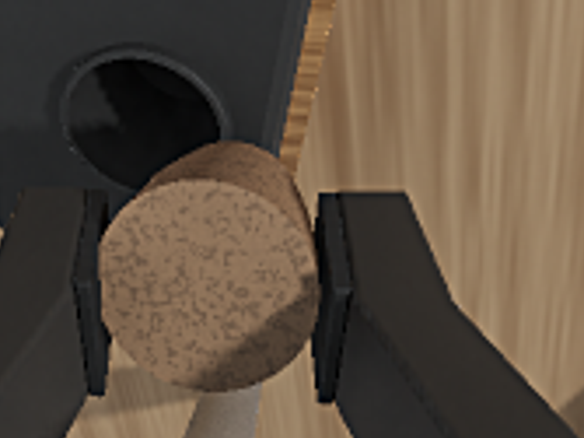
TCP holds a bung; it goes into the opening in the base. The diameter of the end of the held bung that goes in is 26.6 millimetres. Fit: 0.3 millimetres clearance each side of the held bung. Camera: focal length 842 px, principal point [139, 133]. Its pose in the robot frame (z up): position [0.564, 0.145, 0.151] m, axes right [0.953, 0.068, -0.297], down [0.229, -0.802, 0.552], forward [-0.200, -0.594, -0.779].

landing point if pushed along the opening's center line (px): [242, 175]
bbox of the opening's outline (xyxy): [67, 58, 220, 193]
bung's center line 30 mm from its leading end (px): [205, 284]
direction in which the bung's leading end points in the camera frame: [0.21, -0.23, 0.95]
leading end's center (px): [231, 208]

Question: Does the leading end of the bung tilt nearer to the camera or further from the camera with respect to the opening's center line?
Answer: further
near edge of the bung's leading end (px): [260, 148]
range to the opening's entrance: 14.2 cm

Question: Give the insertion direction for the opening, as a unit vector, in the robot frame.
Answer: [0.00, 0.00, -1.00]
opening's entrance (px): [142, 129]
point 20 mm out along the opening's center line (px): [102, 202]

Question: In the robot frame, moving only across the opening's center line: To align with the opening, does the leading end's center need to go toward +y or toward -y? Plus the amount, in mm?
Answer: +y, 4.5 mm
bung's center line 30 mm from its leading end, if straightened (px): [183, 349]
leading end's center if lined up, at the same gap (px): [126, 159]

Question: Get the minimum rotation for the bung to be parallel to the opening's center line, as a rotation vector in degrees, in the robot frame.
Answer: [21, -2, 0]
